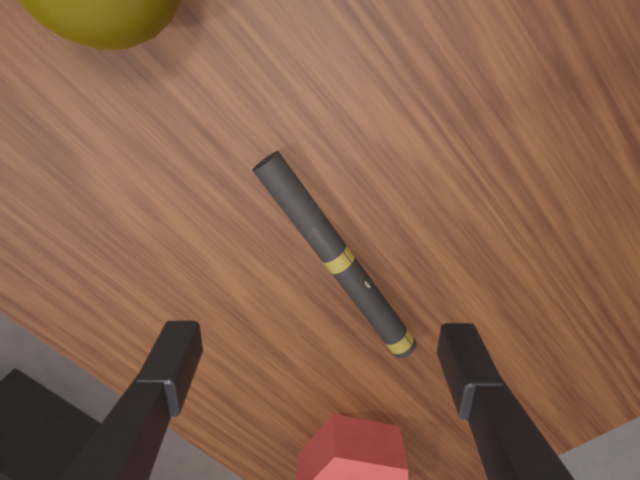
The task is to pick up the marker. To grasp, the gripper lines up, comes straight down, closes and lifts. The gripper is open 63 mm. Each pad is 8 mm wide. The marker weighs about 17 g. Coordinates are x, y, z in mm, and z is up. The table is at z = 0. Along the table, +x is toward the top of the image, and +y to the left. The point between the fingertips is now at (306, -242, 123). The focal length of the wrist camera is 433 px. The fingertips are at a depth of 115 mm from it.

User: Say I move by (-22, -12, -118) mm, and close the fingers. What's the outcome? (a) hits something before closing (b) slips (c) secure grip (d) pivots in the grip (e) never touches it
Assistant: c

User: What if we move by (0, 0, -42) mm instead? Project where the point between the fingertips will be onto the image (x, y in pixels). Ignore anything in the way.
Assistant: (320, 260)

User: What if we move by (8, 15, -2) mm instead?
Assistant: (261, 309)

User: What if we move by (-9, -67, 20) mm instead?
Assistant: (605, 422)

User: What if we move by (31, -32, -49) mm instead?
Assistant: (416, 169)

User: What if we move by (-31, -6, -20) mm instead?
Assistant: (337, 373)

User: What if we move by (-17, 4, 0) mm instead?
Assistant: (305, 384)
